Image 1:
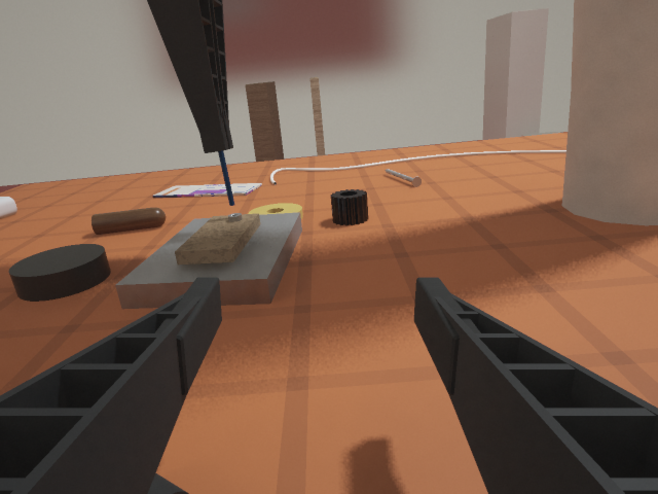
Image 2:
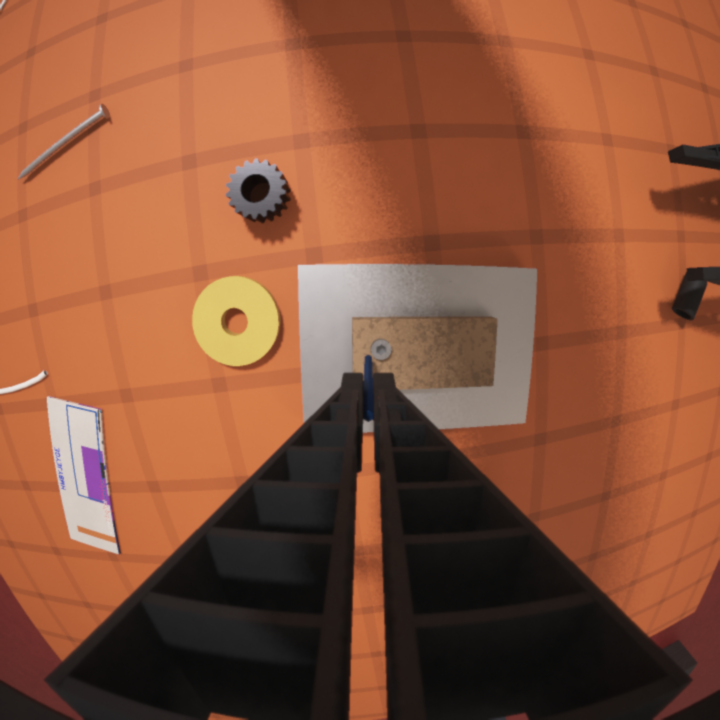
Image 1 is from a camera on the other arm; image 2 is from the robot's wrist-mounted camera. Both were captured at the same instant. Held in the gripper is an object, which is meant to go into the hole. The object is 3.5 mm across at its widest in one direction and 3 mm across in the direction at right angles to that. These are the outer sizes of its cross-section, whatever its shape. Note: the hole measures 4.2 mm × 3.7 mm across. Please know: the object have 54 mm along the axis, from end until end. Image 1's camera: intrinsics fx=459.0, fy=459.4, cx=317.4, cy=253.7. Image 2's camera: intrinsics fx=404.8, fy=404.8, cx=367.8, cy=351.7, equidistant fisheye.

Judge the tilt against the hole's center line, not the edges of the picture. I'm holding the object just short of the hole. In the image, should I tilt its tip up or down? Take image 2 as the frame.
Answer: Down
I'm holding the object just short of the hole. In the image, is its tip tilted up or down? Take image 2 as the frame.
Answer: Up
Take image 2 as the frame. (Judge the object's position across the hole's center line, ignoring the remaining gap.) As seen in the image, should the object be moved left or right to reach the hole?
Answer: Right
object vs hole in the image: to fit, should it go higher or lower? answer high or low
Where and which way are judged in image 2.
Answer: high
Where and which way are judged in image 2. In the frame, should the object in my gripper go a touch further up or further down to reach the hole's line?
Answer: up
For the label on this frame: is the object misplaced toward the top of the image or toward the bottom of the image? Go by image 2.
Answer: Bottom
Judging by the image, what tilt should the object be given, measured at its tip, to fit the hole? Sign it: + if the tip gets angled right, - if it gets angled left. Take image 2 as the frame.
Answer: -4°
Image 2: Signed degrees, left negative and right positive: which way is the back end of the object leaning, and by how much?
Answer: -4°
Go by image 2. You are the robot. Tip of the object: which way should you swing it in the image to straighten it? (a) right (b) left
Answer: b
